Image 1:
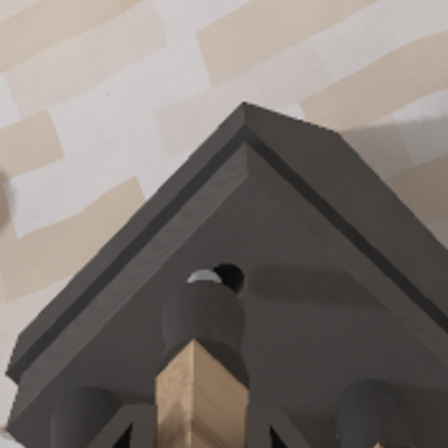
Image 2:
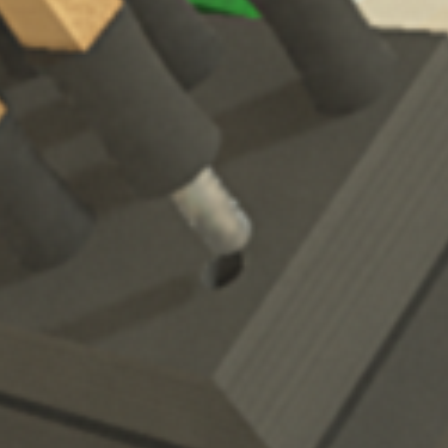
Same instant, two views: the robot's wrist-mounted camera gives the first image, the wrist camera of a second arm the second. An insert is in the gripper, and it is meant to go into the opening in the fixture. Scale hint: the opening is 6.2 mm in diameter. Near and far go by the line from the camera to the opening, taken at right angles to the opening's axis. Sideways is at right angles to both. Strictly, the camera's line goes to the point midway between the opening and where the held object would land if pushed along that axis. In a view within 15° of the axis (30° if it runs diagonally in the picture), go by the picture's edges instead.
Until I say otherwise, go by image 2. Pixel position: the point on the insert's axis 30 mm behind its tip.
(104, 66)
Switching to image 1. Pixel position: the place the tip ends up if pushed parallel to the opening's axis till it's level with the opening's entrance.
(204, 276)
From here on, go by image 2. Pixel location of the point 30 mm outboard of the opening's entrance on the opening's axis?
(97, 105)
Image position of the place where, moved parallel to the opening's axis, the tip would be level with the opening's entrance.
(249, 262)
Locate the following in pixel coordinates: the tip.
(231, 237)
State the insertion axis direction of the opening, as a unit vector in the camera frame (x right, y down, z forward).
[0.44, 0.60, 0.67]
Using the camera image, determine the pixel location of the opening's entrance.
(222, 269)
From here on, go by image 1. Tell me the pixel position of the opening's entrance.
(227, 282)
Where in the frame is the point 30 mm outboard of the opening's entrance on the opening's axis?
(228, 356)
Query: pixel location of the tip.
(204, 286)
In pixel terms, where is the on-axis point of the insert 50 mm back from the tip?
(201, 429)
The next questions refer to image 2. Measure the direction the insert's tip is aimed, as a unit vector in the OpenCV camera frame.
[0.44, 0.60, 0.67]
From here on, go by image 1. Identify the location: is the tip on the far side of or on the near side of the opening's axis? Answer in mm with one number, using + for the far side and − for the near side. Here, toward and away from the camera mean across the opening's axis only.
-1.0
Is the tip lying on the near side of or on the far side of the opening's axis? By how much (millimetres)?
Near side, 1.0 mm
